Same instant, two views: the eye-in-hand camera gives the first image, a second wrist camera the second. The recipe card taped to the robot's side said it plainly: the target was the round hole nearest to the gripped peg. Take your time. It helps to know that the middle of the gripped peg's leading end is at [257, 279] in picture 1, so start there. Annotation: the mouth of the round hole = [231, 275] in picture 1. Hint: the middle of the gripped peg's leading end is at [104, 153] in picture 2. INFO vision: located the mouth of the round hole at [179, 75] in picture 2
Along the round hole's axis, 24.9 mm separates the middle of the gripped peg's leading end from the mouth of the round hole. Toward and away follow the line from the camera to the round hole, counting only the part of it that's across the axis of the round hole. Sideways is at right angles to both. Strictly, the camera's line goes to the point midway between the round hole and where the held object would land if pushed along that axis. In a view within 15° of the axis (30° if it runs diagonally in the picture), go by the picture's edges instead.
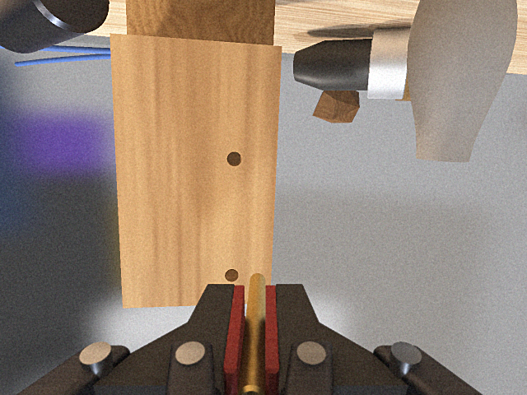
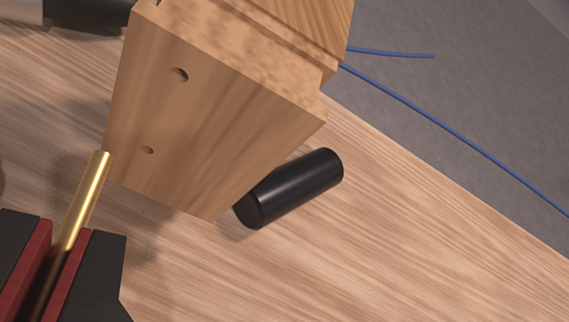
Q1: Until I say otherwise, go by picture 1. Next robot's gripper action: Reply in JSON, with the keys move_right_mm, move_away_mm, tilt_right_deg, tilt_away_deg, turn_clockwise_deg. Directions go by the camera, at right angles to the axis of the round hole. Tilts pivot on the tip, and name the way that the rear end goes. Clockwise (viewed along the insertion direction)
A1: {"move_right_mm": -8.3, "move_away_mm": 8.5, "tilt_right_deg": 7, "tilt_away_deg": 4, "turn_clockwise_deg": 0}

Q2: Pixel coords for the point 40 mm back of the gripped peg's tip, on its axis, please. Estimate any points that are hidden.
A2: [252, 365]

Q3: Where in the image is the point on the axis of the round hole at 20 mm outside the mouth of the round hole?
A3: [234, 302]

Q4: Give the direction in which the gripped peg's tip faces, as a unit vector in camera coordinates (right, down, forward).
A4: [0.00, -0.16, 0.99]

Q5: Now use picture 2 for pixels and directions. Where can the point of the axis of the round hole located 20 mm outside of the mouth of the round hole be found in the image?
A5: [147, 130]

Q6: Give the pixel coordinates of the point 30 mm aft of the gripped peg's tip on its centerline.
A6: [51, 280]

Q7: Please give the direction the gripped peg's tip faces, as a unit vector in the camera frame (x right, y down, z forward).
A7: [0.11, -0.86, 0.50]

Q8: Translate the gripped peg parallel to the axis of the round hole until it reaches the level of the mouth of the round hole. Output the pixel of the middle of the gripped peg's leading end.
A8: [148, 84]

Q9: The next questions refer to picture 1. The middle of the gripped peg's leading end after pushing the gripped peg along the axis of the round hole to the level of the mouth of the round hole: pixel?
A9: [249, 250]

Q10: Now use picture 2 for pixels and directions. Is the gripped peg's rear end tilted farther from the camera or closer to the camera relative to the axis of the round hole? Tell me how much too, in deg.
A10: farther, 2°

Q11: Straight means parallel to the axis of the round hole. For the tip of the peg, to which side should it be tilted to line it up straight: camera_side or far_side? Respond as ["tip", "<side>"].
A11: ["tip", "far_side"]
